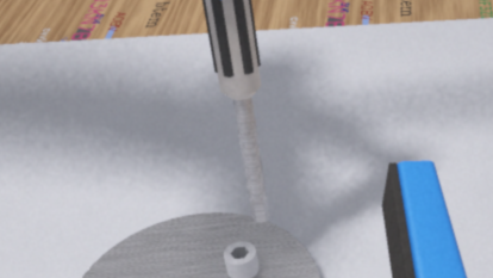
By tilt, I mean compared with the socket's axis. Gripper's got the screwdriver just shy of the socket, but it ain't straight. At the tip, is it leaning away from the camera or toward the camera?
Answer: Toward
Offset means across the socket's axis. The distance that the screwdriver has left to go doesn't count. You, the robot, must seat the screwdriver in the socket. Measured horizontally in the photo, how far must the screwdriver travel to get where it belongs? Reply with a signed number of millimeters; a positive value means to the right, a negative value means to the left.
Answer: -10.6 mm
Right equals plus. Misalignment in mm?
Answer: 10.6 mm
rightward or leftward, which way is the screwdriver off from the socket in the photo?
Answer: rightward
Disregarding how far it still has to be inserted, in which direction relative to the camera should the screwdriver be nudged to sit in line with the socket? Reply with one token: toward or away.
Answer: toward
